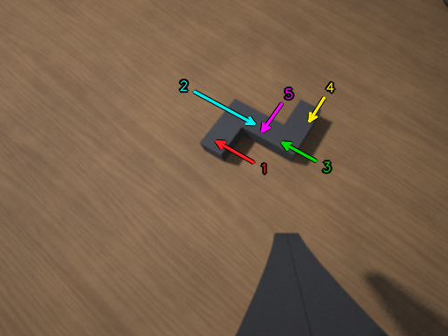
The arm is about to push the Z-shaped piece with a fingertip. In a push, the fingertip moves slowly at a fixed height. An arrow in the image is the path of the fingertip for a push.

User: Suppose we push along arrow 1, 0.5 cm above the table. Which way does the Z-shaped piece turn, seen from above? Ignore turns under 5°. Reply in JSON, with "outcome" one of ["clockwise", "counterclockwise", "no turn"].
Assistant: {"outcome": "clockwise"}
